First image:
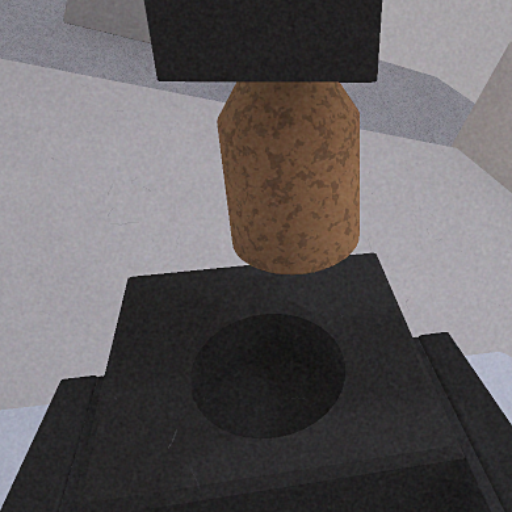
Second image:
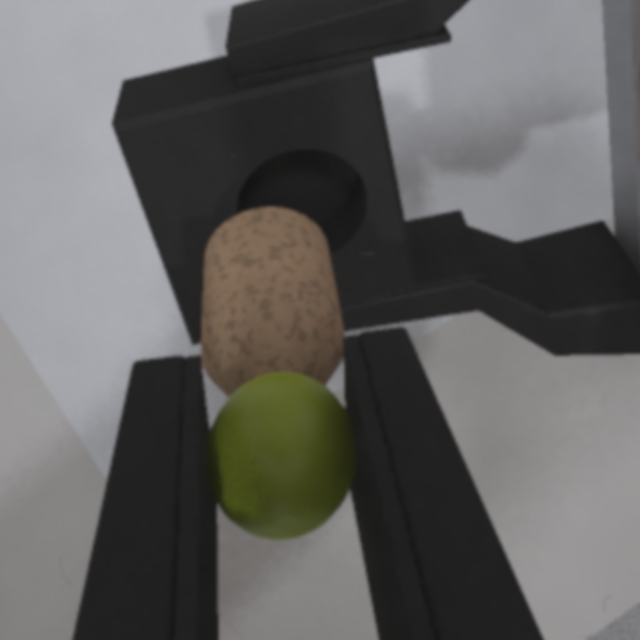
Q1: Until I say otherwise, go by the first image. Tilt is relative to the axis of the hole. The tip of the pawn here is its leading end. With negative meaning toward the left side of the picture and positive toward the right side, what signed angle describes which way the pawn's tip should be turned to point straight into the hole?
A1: -1.9°
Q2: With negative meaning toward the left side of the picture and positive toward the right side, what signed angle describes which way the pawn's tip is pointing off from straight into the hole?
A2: +1.9°
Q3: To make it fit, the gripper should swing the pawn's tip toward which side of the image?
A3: Left
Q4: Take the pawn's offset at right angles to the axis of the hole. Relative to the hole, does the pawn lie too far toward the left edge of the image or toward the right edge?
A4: It lies too far toward the right edge.
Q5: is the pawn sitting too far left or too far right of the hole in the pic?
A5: too far right
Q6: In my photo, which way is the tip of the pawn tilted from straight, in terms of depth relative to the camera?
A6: Toward the camera
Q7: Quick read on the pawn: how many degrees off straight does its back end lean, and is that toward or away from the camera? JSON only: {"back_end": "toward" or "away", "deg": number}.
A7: {"back_end": "away", "deg": 1.5}
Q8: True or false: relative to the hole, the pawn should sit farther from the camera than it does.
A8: False
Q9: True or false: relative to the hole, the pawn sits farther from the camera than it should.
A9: True
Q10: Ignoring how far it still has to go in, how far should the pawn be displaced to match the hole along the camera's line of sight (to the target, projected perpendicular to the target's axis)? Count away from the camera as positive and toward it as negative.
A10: -5.7 mm
